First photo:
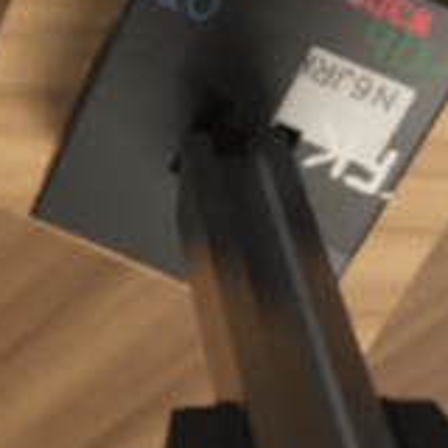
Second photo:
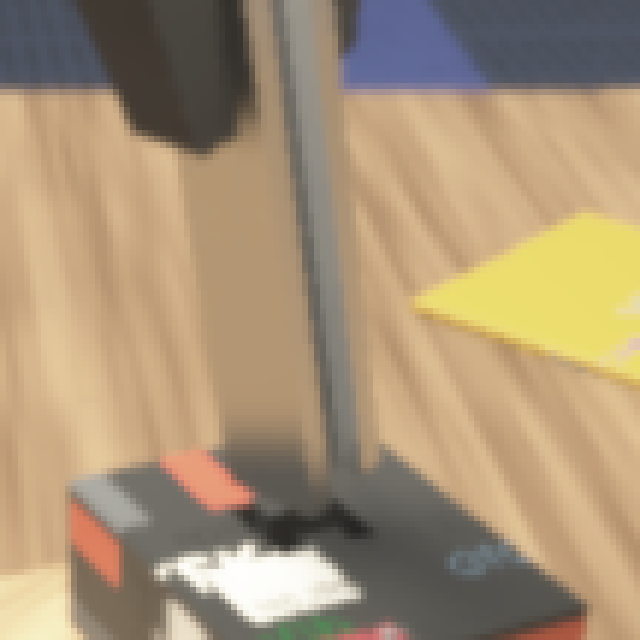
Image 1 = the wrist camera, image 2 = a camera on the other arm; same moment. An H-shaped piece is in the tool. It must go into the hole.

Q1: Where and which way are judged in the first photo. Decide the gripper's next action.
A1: Swing the H-shaped piece's tail end 14° left, pivoting on its tip. Roll it 21° clockwise, as seen from its tail end. Then guide it straight in.
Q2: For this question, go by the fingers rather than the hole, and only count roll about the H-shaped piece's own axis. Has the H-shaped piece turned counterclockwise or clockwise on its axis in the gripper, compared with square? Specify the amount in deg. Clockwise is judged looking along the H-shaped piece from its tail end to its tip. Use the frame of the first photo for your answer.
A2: 0°
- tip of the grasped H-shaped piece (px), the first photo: [229, 178]
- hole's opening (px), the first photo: [235, 151]
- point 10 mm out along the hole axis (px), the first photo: [227, 190]
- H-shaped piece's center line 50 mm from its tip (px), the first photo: [299, 424]
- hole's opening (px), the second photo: [302, 521]
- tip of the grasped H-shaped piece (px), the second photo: [305, 470]
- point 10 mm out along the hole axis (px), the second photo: [306, 447]
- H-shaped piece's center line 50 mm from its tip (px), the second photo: [255, 99]
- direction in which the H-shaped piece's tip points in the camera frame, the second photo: [0.09, 0.76, 0.64]
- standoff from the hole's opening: 6.9 mm
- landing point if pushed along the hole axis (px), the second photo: [302, 521]
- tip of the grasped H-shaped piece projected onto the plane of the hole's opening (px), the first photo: [235, 151]
